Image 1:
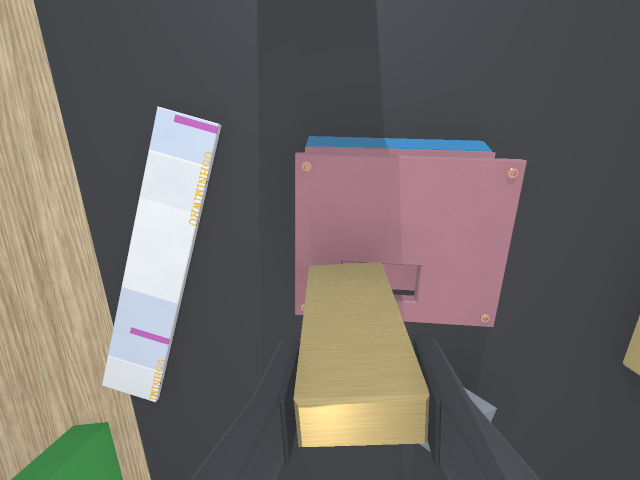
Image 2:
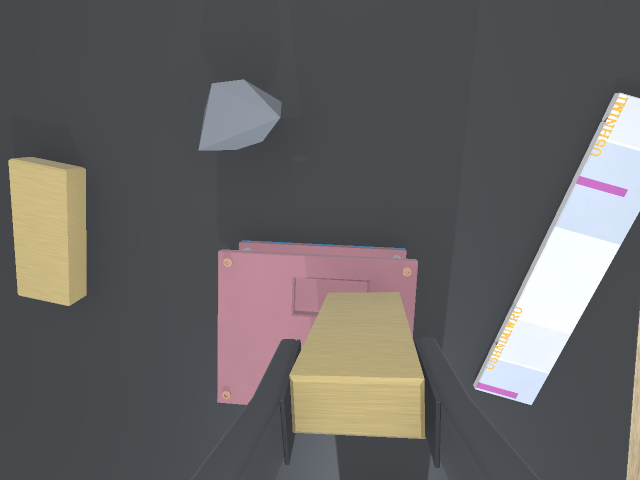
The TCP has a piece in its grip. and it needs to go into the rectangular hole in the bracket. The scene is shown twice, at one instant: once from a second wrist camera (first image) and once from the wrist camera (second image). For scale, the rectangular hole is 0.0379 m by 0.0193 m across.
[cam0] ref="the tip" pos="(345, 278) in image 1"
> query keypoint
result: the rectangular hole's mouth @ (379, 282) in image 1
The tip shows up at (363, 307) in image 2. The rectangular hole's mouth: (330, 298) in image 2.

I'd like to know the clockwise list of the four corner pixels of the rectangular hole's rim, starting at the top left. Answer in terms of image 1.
(342, 262), (420, 266), (416, 301), (341, 297)

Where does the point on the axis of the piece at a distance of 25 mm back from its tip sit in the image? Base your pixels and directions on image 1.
(348, 302)

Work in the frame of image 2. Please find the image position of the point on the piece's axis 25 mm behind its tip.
(362, 324)

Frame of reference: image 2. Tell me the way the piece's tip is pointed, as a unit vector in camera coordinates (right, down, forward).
[0.14, -0.11, 0.98]

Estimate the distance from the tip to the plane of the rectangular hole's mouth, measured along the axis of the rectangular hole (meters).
0.003 m

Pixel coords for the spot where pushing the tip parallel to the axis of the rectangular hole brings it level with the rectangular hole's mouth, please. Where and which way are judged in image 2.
(363, 305)

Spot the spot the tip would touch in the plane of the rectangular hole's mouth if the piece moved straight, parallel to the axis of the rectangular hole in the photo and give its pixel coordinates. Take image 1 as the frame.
(345, 275)

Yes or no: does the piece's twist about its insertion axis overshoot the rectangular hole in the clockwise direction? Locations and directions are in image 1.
No

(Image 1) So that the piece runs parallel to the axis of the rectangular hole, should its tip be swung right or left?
right

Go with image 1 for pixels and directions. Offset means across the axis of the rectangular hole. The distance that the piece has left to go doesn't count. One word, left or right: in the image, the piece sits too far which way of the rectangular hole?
left

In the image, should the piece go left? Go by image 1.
No

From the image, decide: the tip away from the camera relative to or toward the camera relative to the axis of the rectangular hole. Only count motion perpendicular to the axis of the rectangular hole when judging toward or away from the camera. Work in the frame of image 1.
toward

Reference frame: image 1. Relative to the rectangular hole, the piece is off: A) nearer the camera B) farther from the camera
A

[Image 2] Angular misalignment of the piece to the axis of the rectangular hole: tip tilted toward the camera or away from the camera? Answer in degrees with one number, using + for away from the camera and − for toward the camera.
0

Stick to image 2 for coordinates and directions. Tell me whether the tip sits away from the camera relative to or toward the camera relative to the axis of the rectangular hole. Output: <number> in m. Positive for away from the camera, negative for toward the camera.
+0.003
